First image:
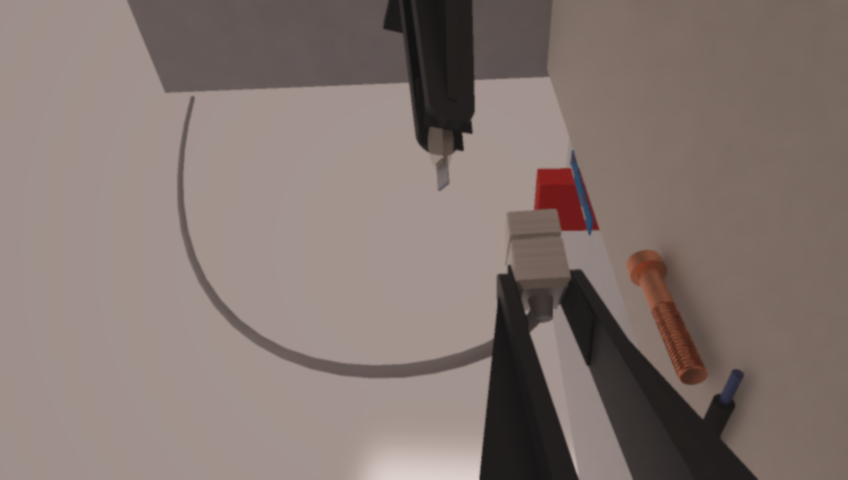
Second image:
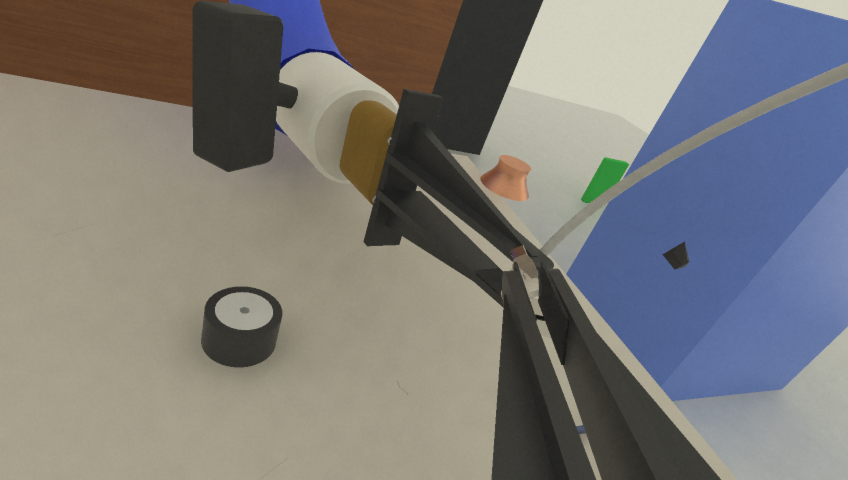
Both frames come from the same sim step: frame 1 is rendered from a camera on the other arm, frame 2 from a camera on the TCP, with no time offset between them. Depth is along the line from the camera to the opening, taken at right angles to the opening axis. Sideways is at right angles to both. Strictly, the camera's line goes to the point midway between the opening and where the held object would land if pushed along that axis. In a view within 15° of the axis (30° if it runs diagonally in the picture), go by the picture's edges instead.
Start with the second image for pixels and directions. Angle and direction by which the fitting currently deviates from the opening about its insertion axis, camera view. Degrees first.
41.6° counterclockwise

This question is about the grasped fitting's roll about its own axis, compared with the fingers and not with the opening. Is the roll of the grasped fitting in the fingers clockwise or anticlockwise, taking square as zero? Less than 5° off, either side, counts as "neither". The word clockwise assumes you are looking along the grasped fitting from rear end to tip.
anticlockwise

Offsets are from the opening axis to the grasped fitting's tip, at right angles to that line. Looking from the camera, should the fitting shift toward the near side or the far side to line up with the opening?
Far side

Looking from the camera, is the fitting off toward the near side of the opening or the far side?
Near side

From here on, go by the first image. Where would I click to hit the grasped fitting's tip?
(443, 187)

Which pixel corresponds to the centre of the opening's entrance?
(528, 227)

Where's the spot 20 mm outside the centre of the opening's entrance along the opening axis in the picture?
(519, 176)

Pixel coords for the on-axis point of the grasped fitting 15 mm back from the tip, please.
(440, 146)

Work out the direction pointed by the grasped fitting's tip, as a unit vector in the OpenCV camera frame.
[0.04, 0.86, -0.51]

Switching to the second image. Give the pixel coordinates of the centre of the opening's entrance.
(539, 317)

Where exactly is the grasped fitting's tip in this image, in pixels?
(517, 248)

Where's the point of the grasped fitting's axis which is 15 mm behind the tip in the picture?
(525, 271)

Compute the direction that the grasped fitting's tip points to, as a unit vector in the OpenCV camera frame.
[-0.01, -0.46, 0.89]

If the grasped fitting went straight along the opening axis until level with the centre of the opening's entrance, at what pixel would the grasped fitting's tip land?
(515, 244)

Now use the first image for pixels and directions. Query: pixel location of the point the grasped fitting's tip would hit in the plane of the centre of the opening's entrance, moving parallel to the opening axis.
(444, 195)
